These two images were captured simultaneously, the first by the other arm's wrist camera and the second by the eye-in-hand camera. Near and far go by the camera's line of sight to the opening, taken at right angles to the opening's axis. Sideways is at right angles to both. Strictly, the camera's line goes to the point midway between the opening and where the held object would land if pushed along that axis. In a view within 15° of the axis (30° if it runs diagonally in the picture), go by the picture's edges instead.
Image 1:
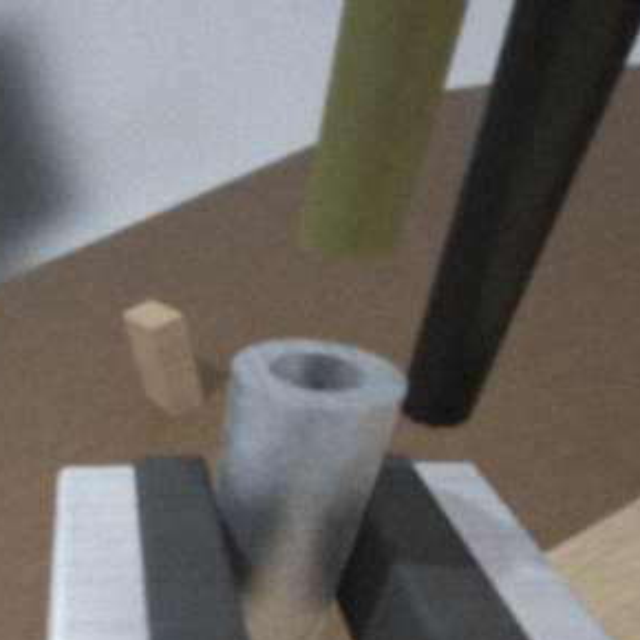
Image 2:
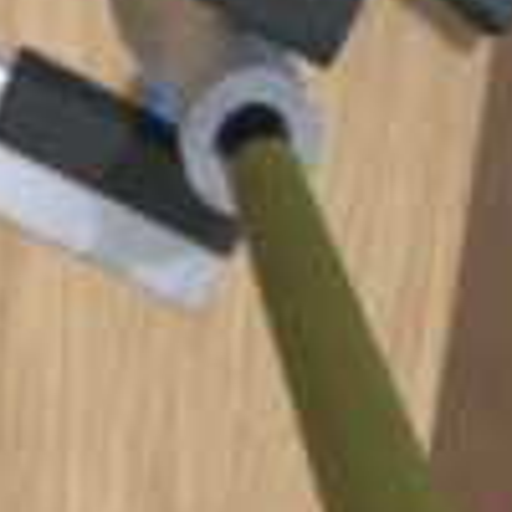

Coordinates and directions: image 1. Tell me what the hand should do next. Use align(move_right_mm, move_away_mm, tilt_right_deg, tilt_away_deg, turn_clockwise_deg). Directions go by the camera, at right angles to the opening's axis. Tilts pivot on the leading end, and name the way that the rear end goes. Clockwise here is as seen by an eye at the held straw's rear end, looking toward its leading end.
align(0.0, 0.0, 0, 0, 0)
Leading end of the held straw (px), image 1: [346, 245]
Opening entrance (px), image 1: [316, 371]
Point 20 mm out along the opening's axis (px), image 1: [397, 31]
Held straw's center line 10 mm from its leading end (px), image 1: [392, 54]
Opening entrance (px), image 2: [252, 145]
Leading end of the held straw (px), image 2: [264, 177]
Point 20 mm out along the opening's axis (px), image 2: [280, 221]
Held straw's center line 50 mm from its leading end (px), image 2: [362, 452]
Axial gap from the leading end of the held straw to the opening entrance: 9.0 mm
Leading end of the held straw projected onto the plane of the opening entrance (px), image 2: [252, 145]
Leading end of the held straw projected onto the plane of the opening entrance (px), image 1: [316, 371]
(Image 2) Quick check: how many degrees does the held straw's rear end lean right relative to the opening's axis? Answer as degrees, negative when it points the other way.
0
